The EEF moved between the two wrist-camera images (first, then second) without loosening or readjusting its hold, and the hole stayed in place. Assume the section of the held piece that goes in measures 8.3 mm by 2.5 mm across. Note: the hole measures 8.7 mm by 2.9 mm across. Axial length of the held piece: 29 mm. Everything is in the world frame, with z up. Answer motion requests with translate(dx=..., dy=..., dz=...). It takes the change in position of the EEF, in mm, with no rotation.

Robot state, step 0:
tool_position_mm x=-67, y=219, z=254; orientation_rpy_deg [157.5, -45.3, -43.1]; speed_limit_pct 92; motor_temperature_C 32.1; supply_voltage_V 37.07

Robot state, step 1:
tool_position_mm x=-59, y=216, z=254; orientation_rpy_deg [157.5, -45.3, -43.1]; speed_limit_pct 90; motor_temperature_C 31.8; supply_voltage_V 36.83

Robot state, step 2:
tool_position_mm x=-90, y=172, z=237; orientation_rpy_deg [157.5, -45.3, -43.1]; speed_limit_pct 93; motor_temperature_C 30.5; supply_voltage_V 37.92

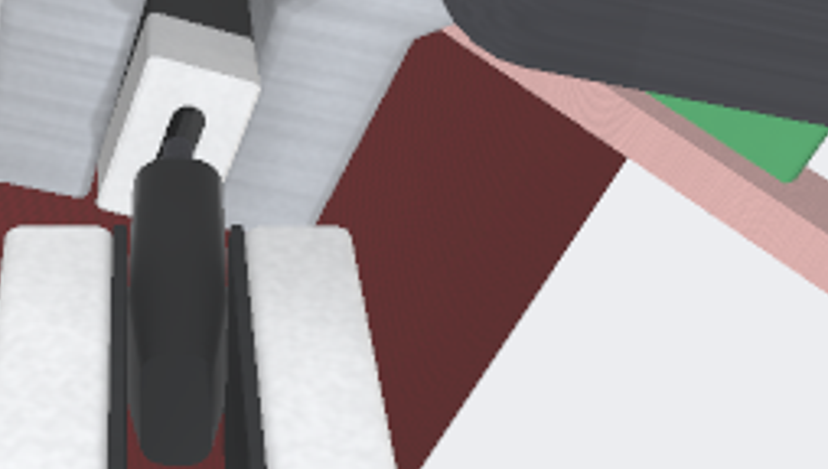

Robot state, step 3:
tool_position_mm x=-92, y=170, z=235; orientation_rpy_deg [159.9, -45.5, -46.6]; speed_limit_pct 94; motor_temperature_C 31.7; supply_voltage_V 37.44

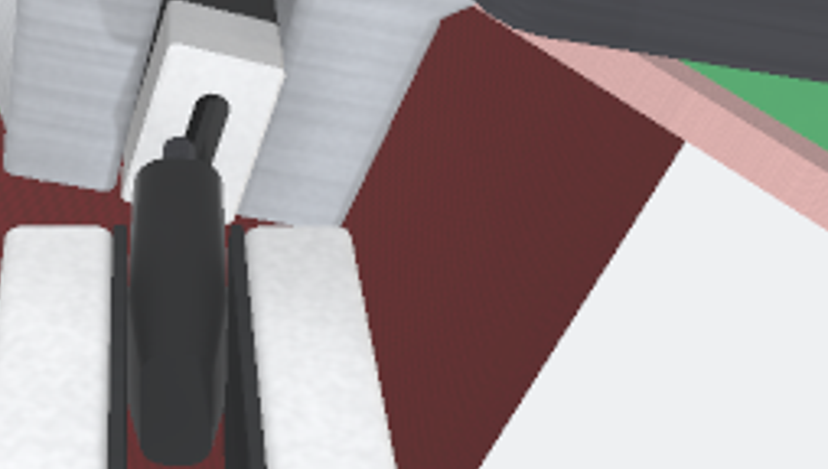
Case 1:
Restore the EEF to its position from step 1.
translate(dx=33, dy=46, dz=19)
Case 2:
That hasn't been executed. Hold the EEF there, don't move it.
translate(dx=0, dy=0, dz=0)
